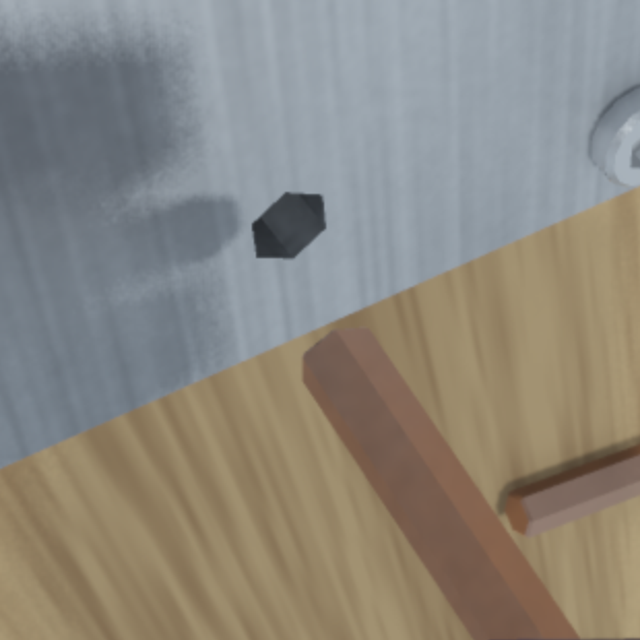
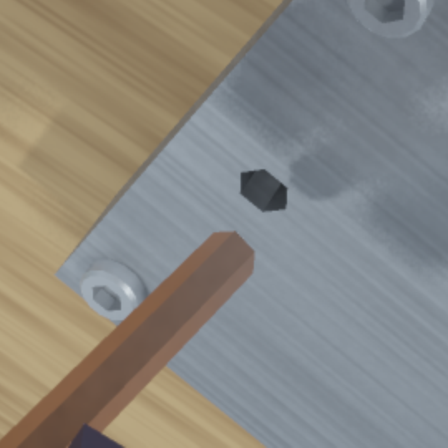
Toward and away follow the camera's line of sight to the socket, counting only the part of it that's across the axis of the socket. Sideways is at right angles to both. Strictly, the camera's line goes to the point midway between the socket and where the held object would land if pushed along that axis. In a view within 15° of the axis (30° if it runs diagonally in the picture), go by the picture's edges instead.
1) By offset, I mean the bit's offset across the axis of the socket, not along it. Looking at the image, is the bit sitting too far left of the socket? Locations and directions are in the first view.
Yes
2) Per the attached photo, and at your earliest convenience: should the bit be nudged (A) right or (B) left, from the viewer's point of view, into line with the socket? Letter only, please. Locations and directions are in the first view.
A
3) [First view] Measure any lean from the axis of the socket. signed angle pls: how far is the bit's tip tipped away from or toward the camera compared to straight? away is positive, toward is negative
-8.6°
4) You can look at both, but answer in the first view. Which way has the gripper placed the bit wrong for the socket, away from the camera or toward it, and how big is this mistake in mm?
Toward the camera, 1.4 mm.
